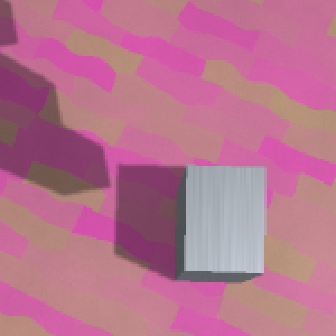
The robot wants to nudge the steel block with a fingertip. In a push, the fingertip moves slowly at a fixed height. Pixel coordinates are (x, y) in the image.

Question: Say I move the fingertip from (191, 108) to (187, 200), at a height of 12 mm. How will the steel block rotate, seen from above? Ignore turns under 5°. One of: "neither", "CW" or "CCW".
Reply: CCW
